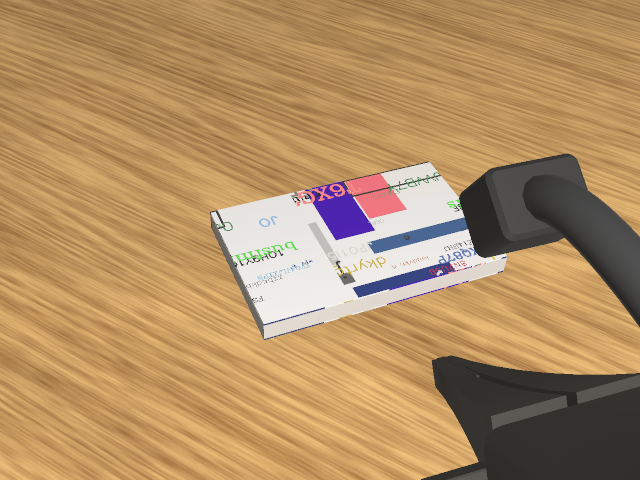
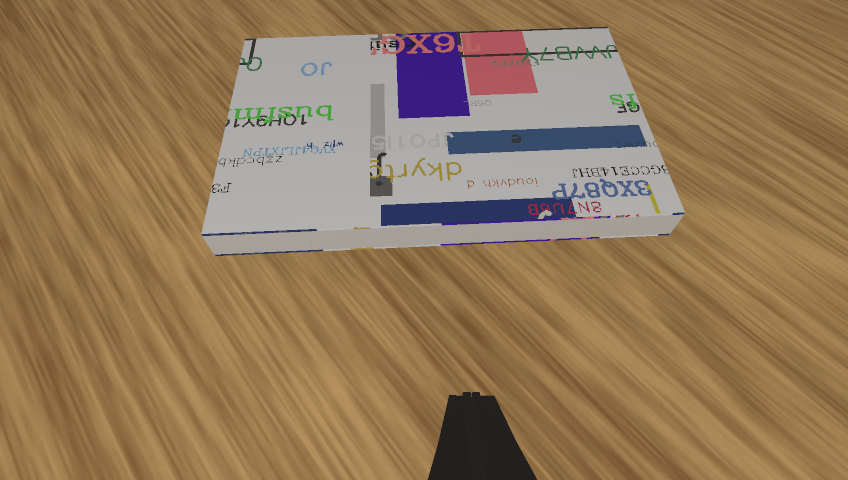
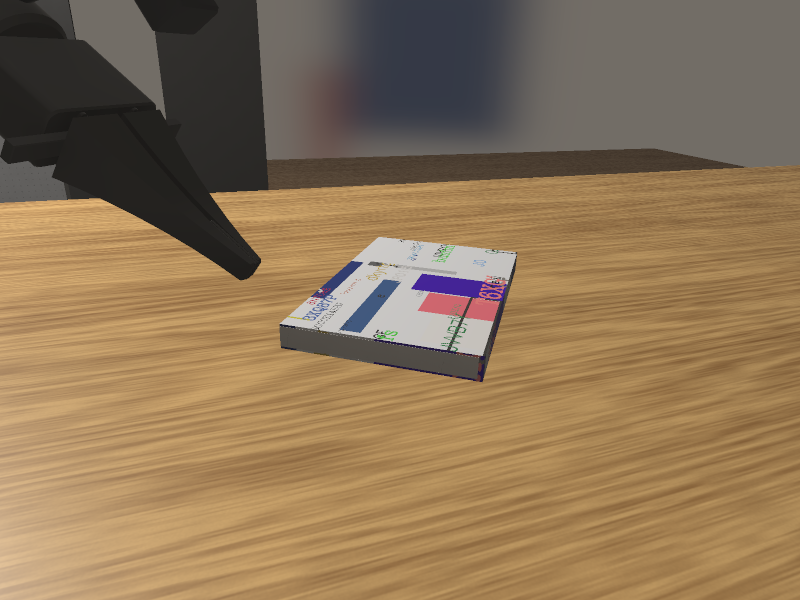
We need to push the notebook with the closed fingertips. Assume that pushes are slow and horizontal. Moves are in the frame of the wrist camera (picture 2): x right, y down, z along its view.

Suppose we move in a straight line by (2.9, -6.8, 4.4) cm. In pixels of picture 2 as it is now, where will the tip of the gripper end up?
(549, 147)

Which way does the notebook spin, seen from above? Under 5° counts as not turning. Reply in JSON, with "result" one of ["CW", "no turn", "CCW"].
{"result": "CCW"}
